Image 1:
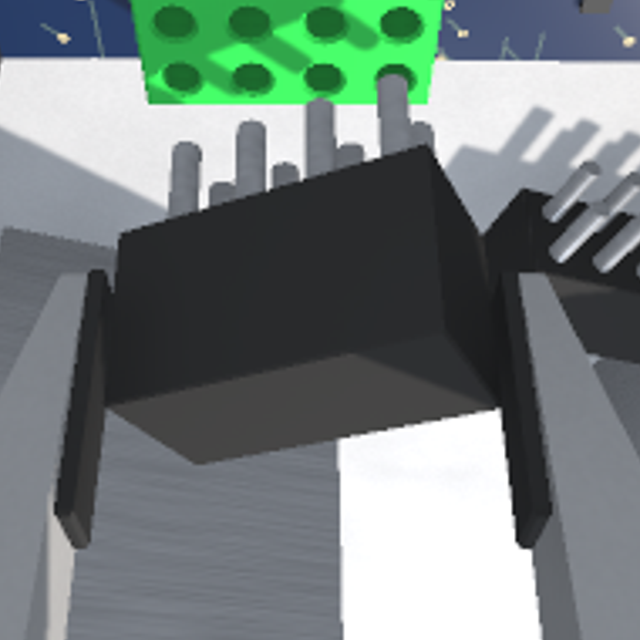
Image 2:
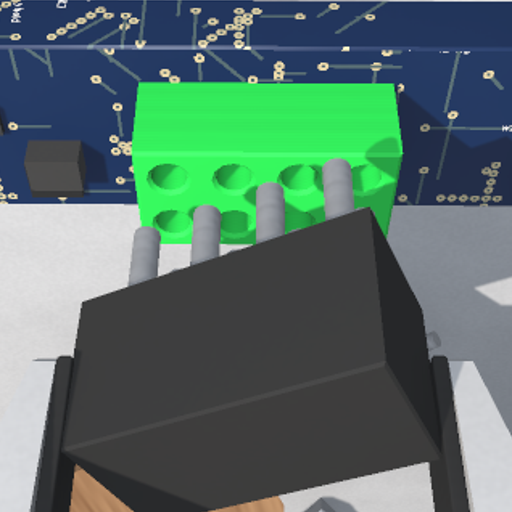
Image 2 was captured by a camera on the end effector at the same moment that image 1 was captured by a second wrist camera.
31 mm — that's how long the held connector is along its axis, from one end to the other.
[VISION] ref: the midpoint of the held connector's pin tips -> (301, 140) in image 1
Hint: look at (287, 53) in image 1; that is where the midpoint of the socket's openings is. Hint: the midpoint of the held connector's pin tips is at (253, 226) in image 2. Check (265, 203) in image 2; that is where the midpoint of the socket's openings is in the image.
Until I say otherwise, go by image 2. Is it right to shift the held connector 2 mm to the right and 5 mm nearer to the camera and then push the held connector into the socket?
Not yet. That move goes the wrong way. Tilt the held connector's rear end 3.2° further from the camera, pivoting on its leading end. Roll it 25.9° clockwise, as seen from its rear end. Shift the held connector 2 mm to the right and 5 mm further from the camera. Then guide it straight in.

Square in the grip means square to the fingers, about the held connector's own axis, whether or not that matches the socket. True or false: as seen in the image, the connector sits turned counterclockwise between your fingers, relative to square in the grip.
True
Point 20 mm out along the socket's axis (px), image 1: (285, 196)
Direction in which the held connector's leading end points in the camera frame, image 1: [-0.01, -0.85, 0.53]
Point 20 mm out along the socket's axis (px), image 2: (267, 330)
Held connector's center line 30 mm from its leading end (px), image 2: (251, 443)
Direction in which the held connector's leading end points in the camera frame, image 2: [0.01, -0.79, 0.61]
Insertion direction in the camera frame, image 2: [0.00, -0.82, 0.57]
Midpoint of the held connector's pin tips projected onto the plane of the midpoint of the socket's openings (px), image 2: (253, 175)
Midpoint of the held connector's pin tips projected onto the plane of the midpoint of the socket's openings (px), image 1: (301, 85)

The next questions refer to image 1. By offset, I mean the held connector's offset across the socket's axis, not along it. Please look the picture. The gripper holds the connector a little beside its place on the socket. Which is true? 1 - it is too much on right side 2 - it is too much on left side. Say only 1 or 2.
1

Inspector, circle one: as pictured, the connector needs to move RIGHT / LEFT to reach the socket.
Left
